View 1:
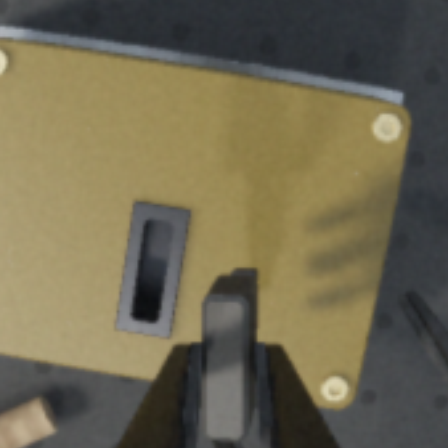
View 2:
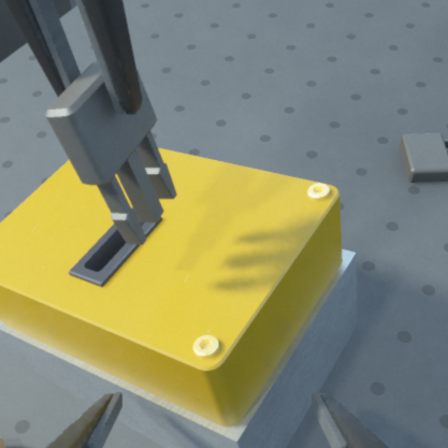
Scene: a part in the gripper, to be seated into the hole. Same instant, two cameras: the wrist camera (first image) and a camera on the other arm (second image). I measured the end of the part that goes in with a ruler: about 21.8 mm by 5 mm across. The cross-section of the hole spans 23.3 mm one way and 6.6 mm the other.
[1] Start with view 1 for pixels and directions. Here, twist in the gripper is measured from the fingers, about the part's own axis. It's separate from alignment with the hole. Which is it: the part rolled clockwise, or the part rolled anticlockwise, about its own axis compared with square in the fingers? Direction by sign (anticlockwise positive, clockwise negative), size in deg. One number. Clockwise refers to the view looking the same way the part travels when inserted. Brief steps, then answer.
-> Across its leading end, its midline runs from [234, 314] to [258, 315]
Square in the fingers, that would run from [234, 314] to [258, 315]
So it's rolled about 0°
Answer: 0
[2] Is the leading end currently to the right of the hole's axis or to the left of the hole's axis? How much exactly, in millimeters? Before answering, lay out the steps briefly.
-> Leading end at [246, 315], hole at [151, 271]
Gap along the axis ≈ 16.8 mm
Pushed straight in, it lands at [244, 294]
Its miss has a component of 93.1 px to the right
Scale that way ≈ 4.55 px/mm
Offset = 93.1 / 4.55 = 20.5 mm
Answer: Right, 20.5 mm
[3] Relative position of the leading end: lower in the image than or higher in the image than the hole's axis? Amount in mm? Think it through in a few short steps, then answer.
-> Leading end at [246, 315], hole at [151, 271]
Gap along the axis ≈ 16.8 mm
Pushed straight in, it lands at [244, 294]
Its miss has a component of 22.3 px toward the bottom of the picture
Scale that way ≈ 4.42 px/mm
Offset = 22.3 / 4.42 = 5.0 mm
Answer: Lower, 5.0 mm
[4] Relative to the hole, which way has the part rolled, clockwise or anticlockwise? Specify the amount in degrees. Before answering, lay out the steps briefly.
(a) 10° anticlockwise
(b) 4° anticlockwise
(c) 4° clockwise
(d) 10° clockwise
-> Across its leading end, its midline runs from [234, 314] to [258, 315]
Matched to the hole, that would run from [234, 312] to [258, 317]
So it's rolled about 10° anticlockwise
Answer: a
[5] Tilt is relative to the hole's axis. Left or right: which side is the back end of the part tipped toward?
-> Left
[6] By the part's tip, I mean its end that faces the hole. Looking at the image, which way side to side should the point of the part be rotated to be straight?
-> Left
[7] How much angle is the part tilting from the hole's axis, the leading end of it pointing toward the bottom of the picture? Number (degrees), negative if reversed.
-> 1
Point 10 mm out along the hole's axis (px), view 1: [148, 282]
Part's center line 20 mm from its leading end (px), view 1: [235, 342]
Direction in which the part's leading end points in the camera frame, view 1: [0.12, -0.17, 0.98]
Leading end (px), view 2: [152, 218]
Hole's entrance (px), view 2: [115, 242]
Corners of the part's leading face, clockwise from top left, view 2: [161, 193], [177, 193], [143, 245], [126, 244]
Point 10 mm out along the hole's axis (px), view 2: [103, 216]
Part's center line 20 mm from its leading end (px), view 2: [120, 149]
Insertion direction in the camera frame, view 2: [0.19, 0.62, 0.76]
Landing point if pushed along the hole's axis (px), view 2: [169, 265]
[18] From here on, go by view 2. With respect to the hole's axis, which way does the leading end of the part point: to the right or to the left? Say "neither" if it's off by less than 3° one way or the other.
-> Right
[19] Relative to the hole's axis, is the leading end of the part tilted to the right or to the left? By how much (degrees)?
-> Right, 4°
